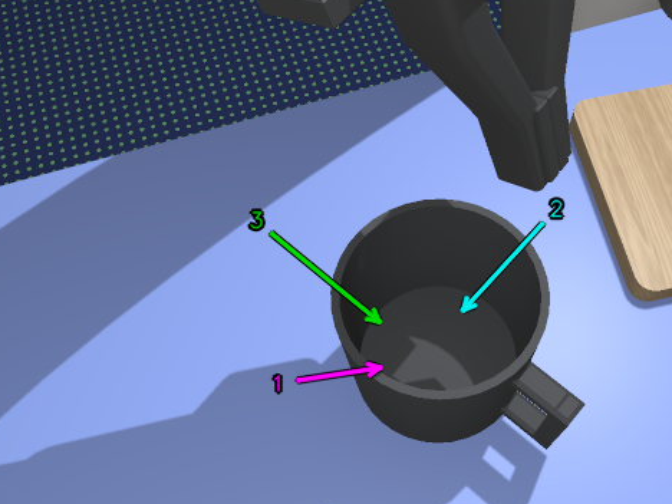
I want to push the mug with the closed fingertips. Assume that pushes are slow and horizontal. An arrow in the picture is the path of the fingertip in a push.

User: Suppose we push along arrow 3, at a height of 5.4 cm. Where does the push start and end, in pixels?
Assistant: From (271, 233) to (379, 321)

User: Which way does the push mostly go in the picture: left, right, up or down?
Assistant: right

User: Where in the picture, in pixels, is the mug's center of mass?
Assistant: (448, 343)

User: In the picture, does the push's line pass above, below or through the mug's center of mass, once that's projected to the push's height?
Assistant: Below it

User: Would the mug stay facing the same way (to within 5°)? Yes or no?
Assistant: No
